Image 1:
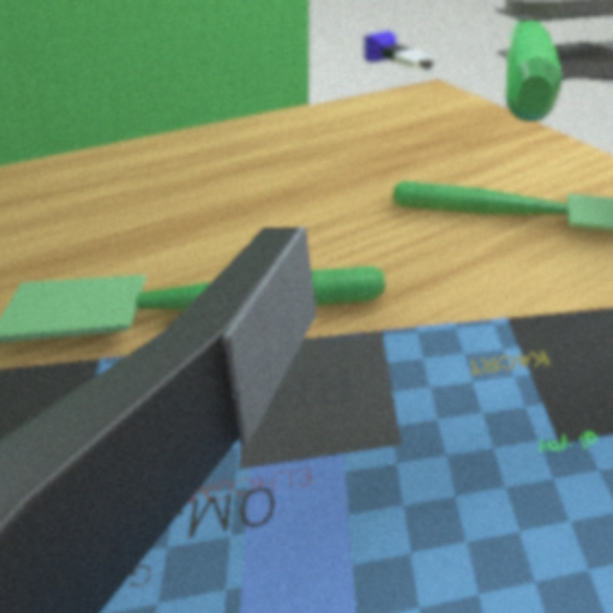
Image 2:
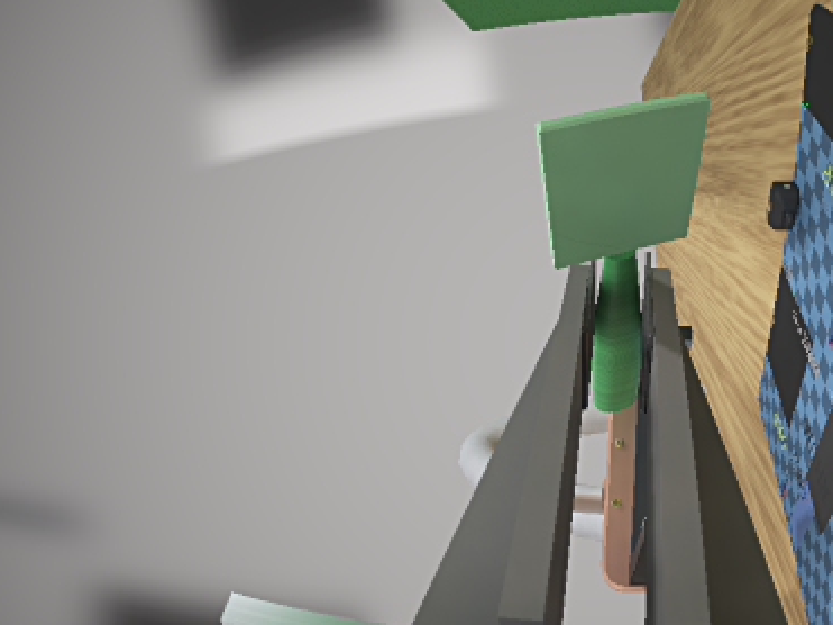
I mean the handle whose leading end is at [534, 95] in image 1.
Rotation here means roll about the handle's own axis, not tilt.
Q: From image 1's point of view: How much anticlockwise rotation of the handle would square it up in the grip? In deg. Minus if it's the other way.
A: 20
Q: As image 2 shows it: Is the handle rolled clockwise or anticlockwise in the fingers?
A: anticlockwise
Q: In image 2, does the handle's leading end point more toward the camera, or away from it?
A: away
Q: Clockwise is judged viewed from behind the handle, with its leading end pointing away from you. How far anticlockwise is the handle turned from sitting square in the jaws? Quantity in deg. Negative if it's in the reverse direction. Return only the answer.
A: 20
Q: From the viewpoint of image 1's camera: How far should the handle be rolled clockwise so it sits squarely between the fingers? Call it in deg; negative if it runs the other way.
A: -20
